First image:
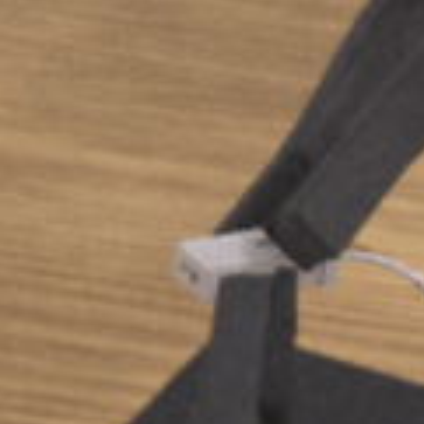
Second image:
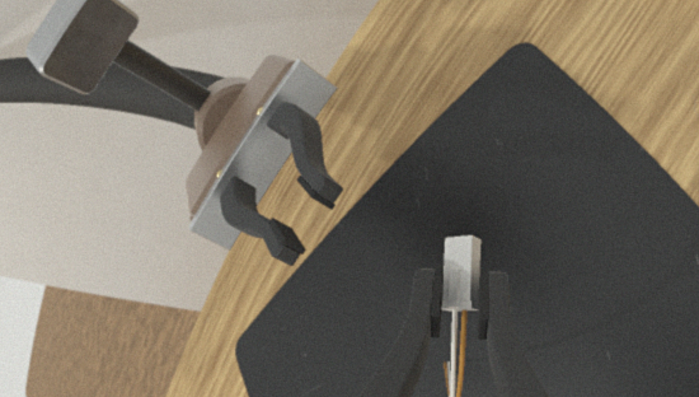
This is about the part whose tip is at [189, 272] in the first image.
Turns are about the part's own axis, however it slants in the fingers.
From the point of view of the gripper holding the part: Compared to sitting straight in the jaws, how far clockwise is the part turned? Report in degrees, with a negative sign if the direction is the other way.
-30
